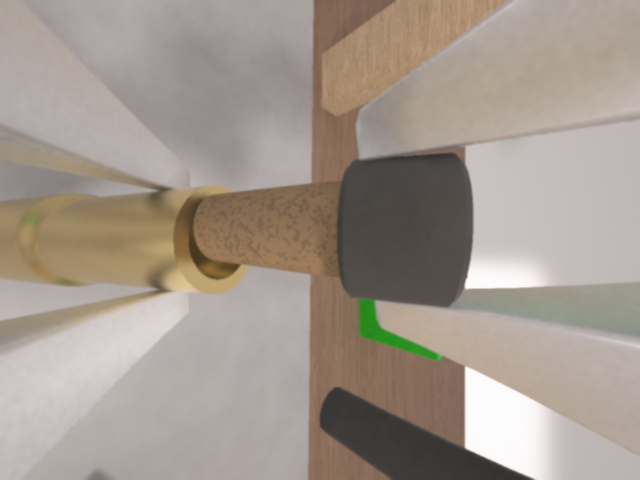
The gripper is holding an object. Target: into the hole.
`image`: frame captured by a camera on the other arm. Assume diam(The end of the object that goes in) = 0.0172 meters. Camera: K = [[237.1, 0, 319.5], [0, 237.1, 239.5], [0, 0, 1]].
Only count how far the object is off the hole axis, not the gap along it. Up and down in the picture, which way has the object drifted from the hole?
Up
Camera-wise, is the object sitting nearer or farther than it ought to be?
nearer
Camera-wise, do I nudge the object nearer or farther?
farther
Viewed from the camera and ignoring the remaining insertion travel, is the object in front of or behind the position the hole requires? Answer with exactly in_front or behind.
in_front
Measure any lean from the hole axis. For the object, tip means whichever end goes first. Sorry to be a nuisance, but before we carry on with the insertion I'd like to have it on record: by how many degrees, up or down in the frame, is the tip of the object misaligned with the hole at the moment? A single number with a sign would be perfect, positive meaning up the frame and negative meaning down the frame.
+2°
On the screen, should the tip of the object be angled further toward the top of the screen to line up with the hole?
No
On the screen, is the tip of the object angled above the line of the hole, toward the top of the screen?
Yes
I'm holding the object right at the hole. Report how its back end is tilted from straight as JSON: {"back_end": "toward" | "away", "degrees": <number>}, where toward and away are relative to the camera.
{"back_end": "away", "degrees": 3}
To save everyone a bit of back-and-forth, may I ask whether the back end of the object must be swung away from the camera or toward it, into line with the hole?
Toward
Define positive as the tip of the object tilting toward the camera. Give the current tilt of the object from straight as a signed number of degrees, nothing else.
3
